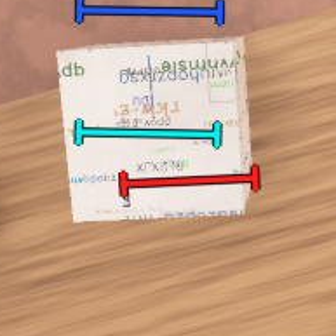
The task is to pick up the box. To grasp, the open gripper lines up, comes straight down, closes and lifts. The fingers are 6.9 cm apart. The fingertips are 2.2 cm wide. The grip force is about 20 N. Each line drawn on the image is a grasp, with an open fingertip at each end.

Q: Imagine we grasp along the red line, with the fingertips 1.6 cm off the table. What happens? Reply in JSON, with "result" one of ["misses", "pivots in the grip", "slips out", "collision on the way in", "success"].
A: {"result": "collision on the way in"}
